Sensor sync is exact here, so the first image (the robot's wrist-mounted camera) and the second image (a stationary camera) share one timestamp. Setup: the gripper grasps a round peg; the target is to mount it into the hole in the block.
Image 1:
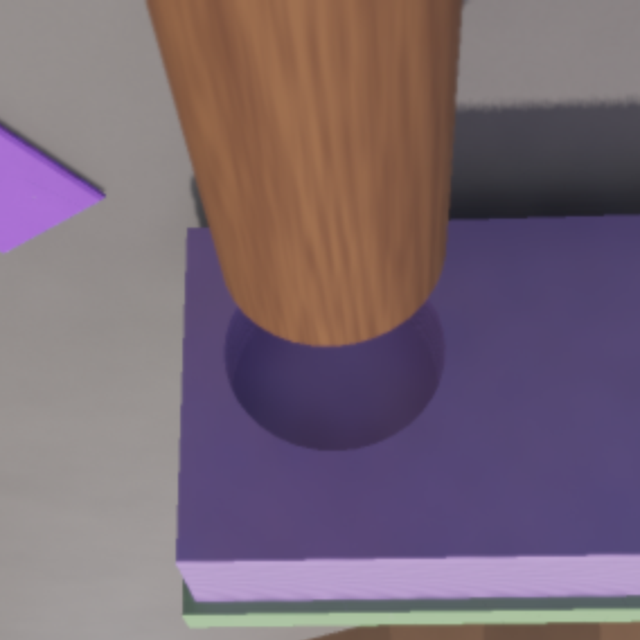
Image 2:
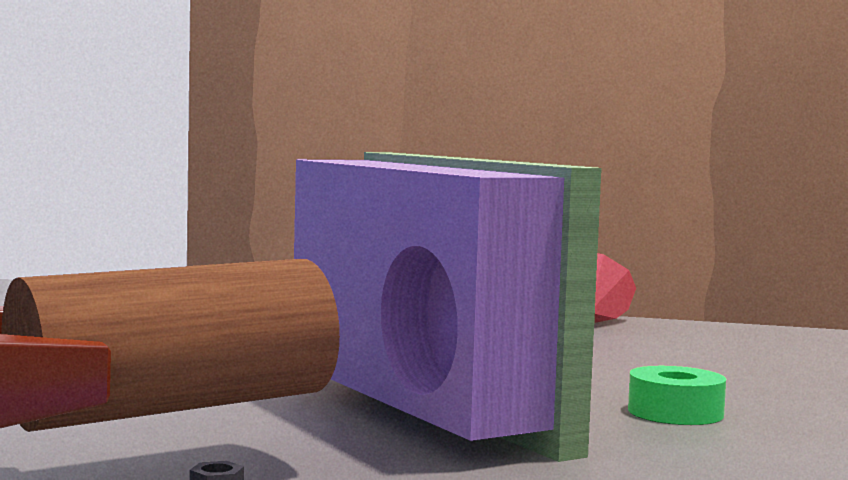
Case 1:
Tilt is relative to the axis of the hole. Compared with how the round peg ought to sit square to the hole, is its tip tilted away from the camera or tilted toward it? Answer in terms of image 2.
Away from the camera

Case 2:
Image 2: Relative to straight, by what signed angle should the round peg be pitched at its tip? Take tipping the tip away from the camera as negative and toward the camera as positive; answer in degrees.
+2.6°
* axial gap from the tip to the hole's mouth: 29.1 mm
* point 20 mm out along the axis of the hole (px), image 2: [342, 325]

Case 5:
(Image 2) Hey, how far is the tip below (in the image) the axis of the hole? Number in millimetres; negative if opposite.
-0.4

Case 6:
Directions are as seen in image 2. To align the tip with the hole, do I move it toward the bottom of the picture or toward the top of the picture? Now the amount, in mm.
down, 0.4 mm
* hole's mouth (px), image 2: [417, 320]
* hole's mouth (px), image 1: [334, 348]
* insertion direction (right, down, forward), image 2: [0.85, -0.02, 0.52]
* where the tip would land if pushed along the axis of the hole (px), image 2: [417, 318]
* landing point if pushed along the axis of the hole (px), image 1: [334, 351]

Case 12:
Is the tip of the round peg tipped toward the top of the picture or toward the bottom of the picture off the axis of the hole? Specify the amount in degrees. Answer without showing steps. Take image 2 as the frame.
up, 1.7°

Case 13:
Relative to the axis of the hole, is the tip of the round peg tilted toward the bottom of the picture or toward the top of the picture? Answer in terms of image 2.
up
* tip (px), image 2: [305, 325]
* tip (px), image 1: [332, 245]

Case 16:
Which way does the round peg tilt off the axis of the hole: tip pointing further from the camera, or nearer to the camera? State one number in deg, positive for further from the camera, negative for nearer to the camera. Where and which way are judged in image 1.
-1.2
